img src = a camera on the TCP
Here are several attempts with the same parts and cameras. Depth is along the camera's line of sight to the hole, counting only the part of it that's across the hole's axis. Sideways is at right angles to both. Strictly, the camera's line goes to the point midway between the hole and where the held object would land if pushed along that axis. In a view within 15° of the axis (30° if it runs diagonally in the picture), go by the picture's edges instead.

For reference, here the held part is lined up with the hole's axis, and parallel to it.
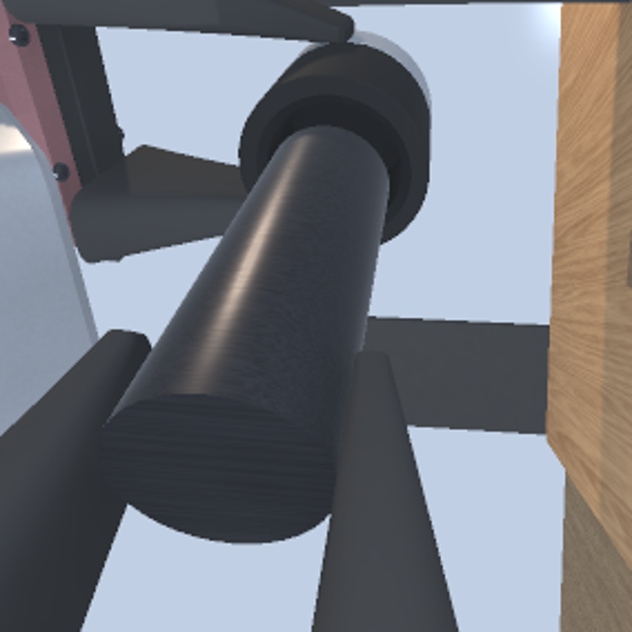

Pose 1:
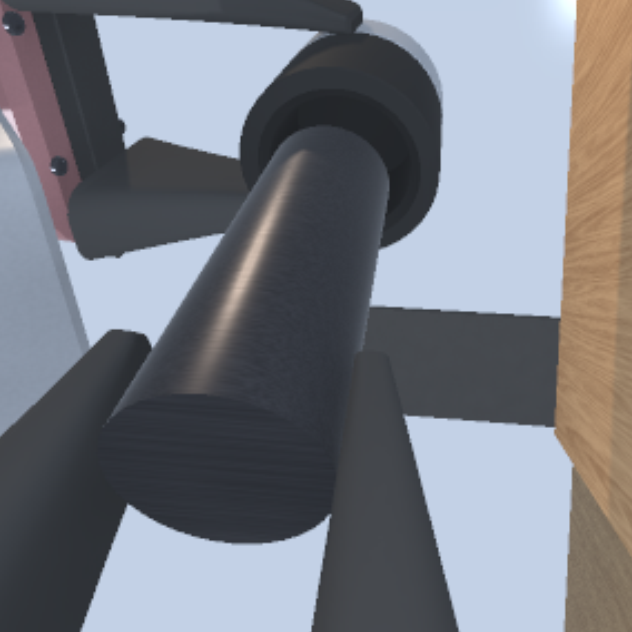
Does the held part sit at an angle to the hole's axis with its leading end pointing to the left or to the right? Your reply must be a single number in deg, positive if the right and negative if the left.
-1

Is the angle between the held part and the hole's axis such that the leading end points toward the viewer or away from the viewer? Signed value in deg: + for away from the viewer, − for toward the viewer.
1
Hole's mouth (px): [339, 170]
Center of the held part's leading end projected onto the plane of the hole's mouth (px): [330, 183]

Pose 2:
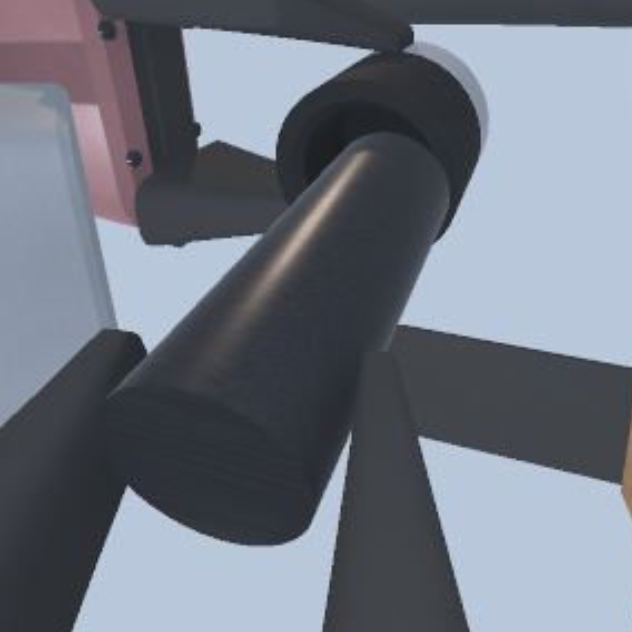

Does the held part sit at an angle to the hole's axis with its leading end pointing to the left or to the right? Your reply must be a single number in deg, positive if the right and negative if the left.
0

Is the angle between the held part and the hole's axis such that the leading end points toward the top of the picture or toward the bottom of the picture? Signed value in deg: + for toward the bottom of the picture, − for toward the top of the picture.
-1
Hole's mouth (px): [364, 180]
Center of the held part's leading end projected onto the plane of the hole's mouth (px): [394, 185]
